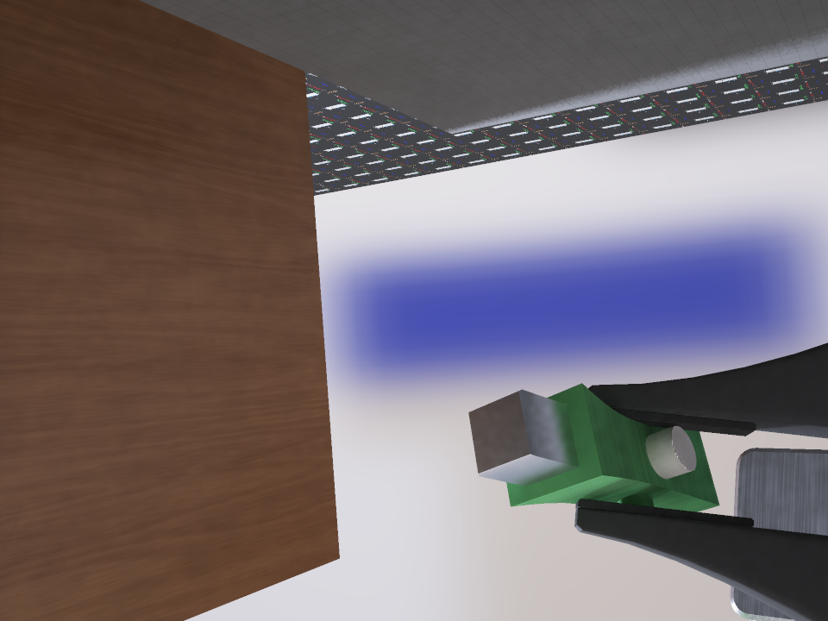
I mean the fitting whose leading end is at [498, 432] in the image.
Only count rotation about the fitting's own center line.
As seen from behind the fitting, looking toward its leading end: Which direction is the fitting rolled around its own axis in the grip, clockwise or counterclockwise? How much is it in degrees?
Clockwise, 18°

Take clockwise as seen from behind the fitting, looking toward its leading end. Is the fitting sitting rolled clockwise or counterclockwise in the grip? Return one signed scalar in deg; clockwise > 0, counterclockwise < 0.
18
